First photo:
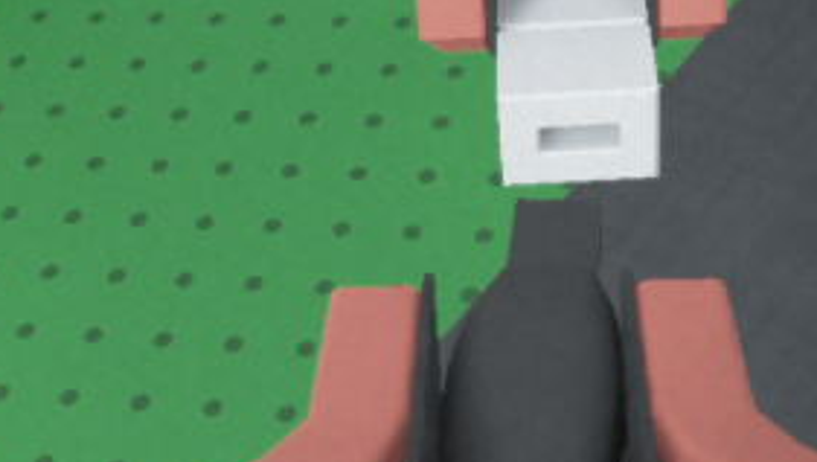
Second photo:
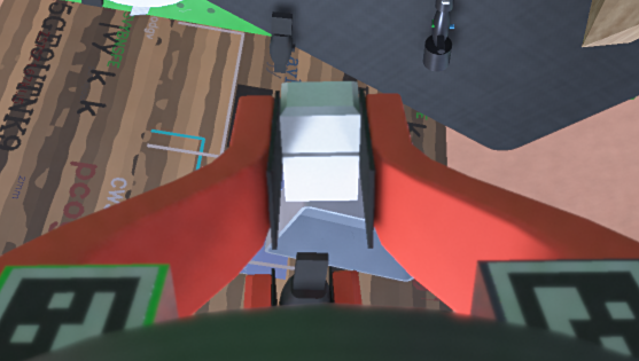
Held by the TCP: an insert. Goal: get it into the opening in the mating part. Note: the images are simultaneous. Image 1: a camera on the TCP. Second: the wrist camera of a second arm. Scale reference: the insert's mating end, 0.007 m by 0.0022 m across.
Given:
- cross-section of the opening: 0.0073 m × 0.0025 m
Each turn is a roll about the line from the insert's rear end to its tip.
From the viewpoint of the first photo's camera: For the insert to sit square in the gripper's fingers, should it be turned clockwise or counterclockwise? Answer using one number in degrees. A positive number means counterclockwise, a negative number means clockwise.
0
